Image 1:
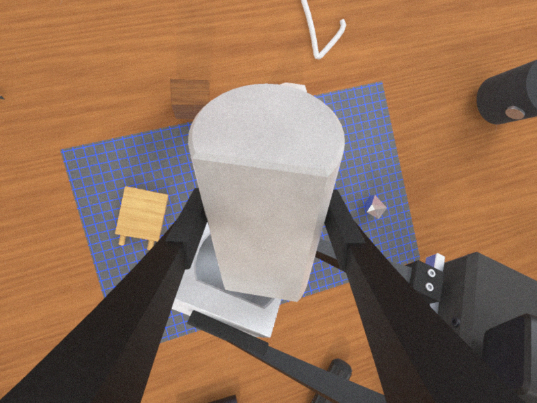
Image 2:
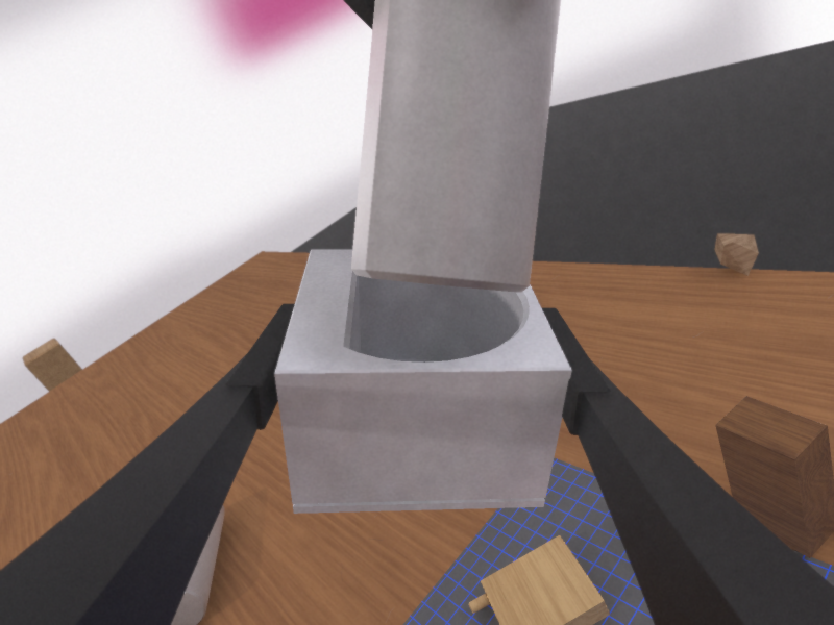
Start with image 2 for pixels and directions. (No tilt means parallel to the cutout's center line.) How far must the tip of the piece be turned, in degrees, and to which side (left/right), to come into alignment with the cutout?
4 degrees, right
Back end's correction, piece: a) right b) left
b
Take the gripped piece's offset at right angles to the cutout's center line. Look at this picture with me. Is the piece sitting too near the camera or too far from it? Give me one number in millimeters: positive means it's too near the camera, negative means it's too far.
+9.6 mm
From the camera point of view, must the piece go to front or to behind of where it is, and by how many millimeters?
To behind, 9.6 mm
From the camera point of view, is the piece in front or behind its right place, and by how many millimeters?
In front, 9.6 mm
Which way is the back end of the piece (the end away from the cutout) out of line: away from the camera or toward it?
Away from the camera
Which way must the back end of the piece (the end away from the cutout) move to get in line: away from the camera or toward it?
Toward it
